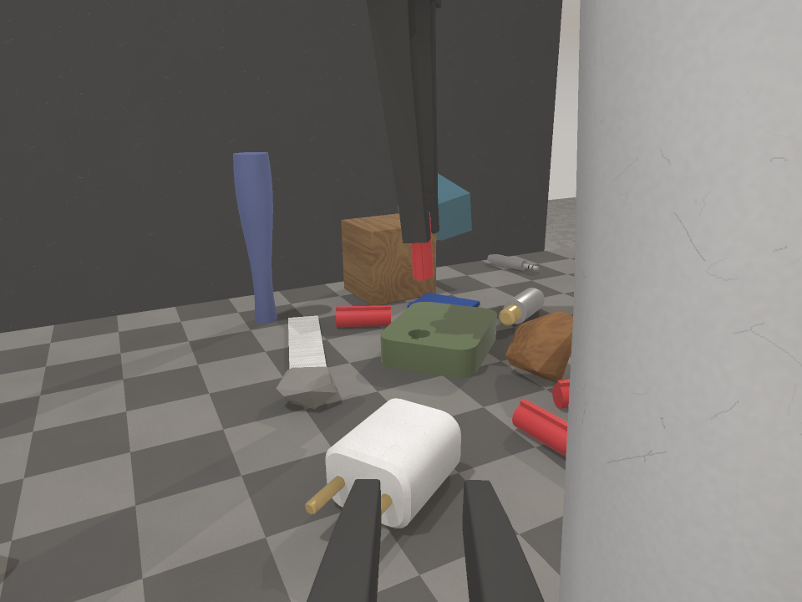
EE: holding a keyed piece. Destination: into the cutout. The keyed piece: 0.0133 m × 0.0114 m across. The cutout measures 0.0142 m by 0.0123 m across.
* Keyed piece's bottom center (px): [423, 276]
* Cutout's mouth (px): [419, 333]
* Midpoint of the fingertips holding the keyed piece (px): [421, 236]
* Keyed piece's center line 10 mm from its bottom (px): [422, 258]
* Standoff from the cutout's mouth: 3.0 cm
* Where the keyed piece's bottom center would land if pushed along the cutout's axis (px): [423, 326]
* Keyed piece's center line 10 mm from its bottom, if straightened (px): [423, 258]
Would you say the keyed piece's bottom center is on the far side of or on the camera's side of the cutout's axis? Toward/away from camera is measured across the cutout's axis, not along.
Far side
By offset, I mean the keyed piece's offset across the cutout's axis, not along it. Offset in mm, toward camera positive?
-10 mm
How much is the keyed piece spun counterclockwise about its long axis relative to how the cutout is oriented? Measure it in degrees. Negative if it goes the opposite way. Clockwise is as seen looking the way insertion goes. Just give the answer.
6.6
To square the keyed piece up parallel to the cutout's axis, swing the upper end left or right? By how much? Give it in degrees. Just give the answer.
3.6° right
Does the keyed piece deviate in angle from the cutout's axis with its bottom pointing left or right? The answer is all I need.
Right
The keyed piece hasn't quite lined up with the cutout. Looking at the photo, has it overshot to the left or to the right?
It has overshot to the right.
